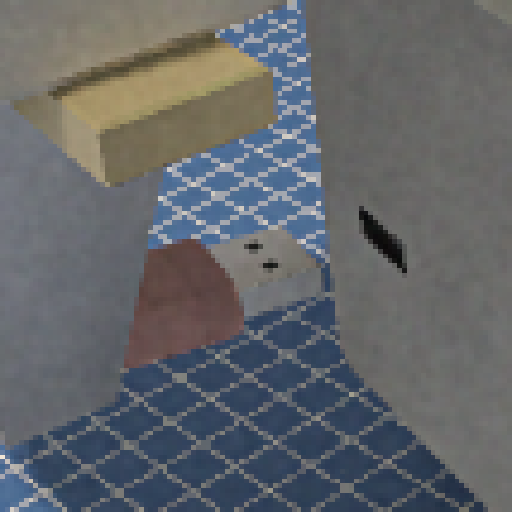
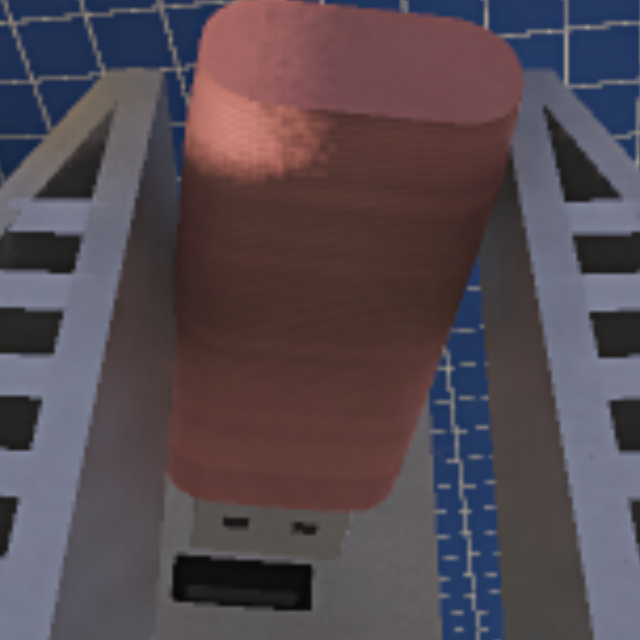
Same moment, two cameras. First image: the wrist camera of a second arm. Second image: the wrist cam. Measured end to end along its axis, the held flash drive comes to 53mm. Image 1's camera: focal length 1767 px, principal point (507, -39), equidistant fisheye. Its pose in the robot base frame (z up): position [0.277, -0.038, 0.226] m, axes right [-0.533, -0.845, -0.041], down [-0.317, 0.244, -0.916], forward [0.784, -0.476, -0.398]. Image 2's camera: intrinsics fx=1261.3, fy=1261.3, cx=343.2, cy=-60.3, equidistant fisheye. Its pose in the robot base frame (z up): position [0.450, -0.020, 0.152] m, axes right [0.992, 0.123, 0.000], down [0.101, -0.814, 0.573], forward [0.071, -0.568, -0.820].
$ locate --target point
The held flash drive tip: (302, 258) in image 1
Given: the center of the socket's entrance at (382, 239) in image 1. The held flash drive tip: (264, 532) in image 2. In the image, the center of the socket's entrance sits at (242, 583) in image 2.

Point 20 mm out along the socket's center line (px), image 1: (244, 287)
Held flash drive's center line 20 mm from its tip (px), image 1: (160, 302)
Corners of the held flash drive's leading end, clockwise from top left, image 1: (282, 223), (322, 265), (324, 294), (284, 252)
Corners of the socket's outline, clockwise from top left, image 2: (174, 553), (312, 564), (312, 611), (170, 601)
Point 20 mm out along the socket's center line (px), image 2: (258, 472)
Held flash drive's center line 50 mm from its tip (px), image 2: (355, 97)
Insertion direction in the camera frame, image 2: [-0.12, 0.81, 0.57]
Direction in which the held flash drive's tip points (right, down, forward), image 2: [-0.14, 0.80, 0.59]
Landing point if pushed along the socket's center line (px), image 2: (255, 588)
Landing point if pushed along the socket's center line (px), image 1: (377, 232)
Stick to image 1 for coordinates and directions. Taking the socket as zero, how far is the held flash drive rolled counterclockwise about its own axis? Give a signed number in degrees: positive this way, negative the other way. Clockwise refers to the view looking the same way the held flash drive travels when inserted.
0.0
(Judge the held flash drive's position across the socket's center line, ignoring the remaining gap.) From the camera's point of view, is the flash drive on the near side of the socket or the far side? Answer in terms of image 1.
The far side.
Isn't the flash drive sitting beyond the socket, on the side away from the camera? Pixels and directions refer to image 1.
Yes
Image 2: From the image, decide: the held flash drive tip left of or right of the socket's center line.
Right
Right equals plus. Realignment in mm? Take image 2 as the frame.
-1.2 mm
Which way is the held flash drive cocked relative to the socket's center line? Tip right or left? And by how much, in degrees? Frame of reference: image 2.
Left, 1.1°
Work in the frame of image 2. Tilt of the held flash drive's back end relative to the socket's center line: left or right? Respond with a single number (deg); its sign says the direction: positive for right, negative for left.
1.1
